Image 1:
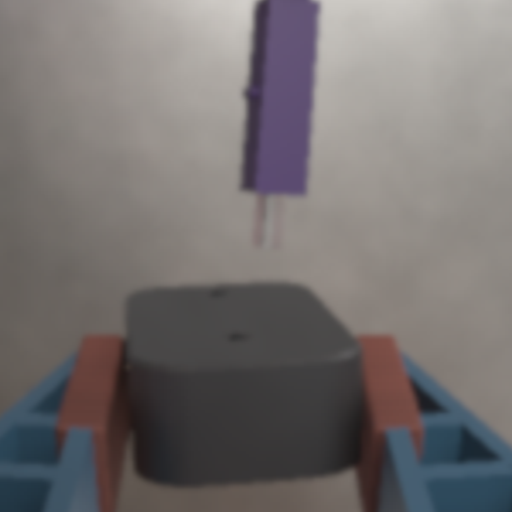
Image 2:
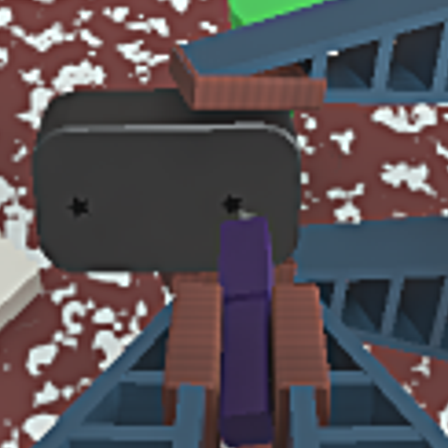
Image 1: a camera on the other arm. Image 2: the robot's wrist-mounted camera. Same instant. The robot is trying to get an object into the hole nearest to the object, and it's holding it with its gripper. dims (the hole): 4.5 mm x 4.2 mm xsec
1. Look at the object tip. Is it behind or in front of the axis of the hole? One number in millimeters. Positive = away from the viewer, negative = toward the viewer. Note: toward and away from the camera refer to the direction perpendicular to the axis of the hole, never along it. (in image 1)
-1

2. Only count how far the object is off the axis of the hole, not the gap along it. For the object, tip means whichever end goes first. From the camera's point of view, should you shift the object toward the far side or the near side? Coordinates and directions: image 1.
The far side

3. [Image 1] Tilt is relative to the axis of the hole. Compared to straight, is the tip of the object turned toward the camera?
Yes

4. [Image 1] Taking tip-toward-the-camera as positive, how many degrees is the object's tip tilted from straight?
5 degrees

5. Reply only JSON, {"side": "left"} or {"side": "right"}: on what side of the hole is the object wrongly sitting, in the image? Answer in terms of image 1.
{"side": "right"}

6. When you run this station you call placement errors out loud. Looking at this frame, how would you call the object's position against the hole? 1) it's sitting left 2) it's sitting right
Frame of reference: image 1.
2

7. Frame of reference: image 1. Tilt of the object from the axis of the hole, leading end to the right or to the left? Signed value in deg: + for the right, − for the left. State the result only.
-6

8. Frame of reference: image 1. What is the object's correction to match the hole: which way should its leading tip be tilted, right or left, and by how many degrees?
Right, 6 degrees

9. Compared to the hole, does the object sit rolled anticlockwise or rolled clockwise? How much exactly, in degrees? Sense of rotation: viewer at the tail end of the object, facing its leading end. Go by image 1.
Can't tell exactly from this view: somewhere between 7° clockwise and 31° anticlockwise. I'd look again from closer, or from another side.

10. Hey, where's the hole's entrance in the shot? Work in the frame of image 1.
[237, 337]

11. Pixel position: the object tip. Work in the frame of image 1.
[268, 247]

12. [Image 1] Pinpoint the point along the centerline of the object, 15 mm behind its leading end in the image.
[277, 131]

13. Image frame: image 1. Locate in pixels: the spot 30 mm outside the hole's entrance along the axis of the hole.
[230, 110]

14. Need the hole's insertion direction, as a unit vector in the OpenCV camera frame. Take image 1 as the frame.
[0.03, 1.00, 0.00]

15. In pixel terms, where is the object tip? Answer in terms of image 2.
[247, 219]

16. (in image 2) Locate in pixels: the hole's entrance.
[231, 205]

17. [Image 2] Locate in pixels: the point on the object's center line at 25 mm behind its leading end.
[246, 290]

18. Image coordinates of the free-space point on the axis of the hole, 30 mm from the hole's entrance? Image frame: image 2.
[242, 302]

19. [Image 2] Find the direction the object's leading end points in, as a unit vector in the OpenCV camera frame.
[-0.01, -0.24, 0.97]

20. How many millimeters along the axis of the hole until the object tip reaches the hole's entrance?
12 mm

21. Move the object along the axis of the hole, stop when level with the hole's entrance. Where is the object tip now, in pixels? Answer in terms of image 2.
[242, 184]

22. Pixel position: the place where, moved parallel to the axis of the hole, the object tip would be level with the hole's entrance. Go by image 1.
[270, 338]

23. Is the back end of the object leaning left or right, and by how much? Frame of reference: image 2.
Left, 3°

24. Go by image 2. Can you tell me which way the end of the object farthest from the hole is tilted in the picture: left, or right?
Left
